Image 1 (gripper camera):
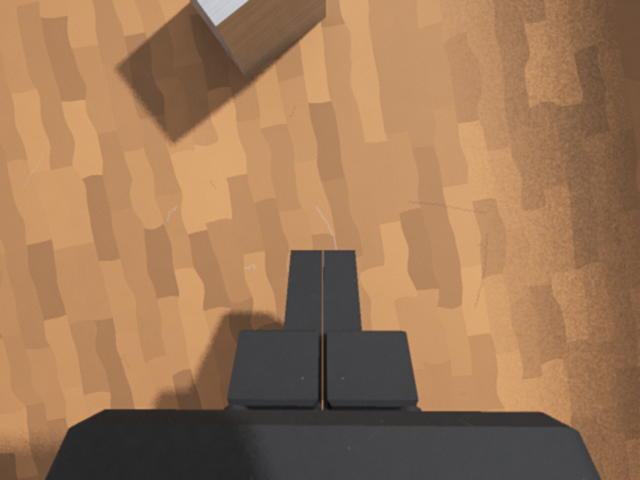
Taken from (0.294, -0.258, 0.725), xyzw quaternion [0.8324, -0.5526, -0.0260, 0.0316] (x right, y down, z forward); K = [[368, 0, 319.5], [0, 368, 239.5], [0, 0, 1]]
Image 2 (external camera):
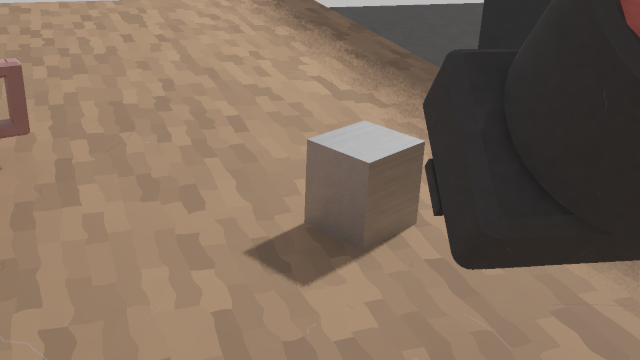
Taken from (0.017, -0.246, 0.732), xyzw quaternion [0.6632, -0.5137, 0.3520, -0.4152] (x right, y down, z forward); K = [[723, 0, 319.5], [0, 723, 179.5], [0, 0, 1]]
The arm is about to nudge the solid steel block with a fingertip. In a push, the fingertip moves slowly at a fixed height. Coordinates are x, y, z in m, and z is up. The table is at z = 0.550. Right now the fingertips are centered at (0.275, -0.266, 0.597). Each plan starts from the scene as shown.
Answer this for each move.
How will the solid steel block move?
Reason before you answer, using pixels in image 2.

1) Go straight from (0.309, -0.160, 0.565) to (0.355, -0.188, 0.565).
Center of mass: (363, 182)
Path: (269, 237) to (344, 205)
Looking along the push, its line passes 0.001 m left of the center of mass.
That leaves almost no lever to turn it.
Answer: It slides along with almost no turn.

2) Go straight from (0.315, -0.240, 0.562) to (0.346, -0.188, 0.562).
Center of mass: (363, 182)
Path: (436, 262) to (340, 217)
Looking along the push, its line passes 0.021 m left of the center of mass.
Pushing on the left turns it clockwise.
Answer: It slides, and turns clockwise by about 35° (seen from above).

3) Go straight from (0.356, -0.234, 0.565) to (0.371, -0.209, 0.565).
Center of mass: (363, 182)
Path: (433, 216) to (388, 197)
Looking along the push, its line passes 0.011 m right of the center of mass.
Pushing on the right turns it counterclockwise.
Answer: It slides, and turns counterclockwise by about 20° (seen from above).

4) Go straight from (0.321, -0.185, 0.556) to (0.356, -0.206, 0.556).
Center of mass: (363, 182)
Path: (325, 249) to (378, 223)
Looking along the push, its line passes 0.014 m right of the center of mass.
Pushing on the right turns it counterclockwise.
Answer: It slides, and turns counterclockwise by about 40° (seen from above).
